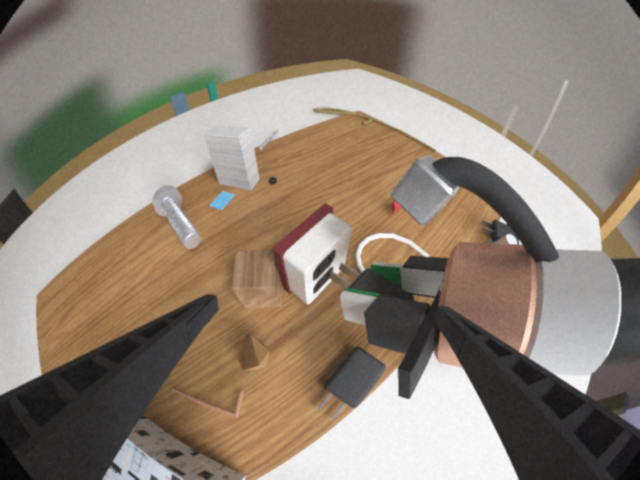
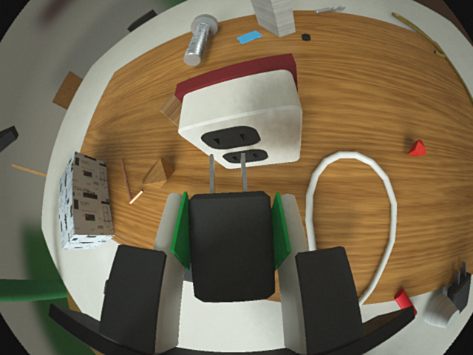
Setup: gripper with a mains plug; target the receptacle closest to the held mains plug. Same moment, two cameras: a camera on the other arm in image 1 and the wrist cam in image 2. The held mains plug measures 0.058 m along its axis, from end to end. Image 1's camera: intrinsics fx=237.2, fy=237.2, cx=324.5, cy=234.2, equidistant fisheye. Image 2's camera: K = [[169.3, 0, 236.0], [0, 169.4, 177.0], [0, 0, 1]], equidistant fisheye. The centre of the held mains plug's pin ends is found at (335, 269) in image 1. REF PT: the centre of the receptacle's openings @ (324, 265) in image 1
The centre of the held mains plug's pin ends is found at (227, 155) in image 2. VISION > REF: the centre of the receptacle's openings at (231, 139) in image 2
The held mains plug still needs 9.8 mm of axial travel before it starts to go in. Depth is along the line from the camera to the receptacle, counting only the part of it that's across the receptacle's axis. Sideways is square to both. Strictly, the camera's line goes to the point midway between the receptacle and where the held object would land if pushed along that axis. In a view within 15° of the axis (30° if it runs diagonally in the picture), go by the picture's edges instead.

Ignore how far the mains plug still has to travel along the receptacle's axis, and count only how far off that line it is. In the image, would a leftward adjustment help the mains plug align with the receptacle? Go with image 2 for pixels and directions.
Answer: No

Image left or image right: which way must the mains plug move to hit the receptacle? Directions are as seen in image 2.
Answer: Image right

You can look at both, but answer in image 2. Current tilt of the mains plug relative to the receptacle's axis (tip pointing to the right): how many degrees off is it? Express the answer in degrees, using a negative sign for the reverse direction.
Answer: -2

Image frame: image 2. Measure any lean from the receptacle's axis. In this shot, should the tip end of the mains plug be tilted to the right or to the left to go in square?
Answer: It should be tilted to the right.

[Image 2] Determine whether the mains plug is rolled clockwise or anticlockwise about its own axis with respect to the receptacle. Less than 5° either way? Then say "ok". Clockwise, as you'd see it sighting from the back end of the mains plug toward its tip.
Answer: clockwise

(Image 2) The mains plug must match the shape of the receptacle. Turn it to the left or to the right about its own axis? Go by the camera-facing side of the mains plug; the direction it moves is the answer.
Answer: left

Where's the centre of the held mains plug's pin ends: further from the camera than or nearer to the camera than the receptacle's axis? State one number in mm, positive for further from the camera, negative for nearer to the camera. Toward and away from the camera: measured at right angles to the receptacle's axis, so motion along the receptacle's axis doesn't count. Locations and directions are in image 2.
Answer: -4.5

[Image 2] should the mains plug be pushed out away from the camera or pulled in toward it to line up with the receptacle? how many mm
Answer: pushed out away from the camera, 4.5 mm

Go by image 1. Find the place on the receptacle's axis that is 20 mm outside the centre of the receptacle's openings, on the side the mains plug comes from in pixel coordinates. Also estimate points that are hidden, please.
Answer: (346, 281)

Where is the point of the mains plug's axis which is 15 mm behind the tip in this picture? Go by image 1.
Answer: (352, 281)

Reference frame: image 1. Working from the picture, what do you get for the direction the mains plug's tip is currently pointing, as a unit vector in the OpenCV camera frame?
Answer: [-0.79, -0.50, 0.35]

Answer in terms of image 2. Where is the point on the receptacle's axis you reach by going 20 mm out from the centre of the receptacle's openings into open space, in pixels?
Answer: (231, 181)

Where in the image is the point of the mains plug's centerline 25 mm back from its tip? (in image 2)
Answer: (230, 216)

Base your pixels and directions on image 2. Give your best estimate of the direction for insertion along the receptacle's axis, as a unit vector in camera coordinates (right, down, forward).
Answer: [-0.02, -0.97, 0.24]

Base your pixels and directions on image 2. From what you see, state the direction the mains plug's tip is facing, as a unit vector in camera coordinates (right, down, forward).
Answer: [-0.06, -0.97, 0.25]

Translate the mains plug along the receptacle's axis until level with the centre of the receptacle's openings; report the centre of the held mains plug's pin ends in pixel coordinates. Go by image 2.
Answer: (227, 135)

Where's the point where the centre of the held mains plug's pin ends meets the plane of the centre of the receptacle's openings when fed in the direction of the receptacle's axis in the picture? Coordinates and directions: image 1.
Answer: (324, 262)
